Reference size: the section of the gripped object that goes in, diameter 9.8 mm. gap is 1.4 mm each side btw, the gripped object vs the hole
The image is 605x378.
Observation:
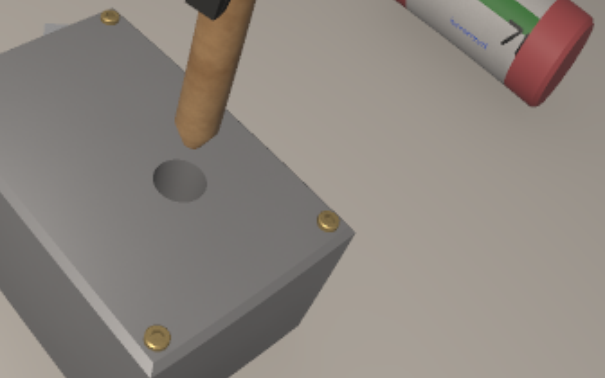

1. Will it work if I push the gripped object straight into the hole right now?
Yes. It's lined up and straight, so slide it straight in.
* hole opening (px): [180, 180]
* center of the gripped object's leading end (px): [192, 141]
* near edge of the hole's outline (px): [174, 201]
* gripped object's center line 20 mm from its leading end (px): [210, 73]
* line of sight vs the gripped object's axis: 43.6°
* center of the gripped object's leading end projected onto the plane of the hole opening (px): [182, 178]
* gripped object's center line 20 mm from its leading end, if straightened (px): [210, 73]
